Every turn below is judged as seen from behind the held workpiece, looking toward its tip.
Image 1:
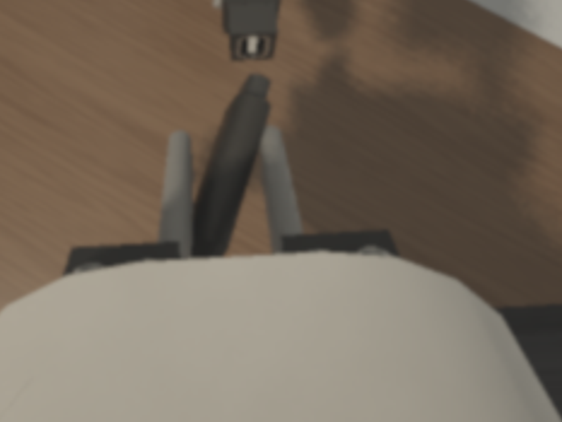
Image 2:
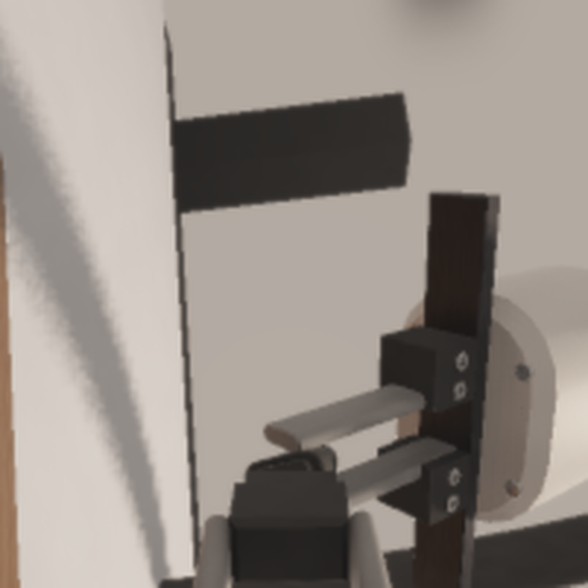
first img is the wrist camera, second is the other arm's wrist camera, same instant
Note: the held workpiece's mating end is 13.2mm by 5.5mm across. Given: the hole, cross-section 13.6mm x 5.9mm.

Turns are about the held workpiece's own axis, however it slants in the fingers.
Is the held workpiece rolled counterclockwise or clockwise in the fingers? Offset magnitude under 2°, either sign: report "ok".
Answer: Clockwise
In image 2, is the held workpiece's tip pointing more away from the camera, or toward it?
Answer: Toward
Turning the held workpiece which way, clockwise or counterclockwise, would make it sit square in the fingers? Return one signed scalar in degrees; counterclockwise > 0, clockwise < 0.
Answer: 14
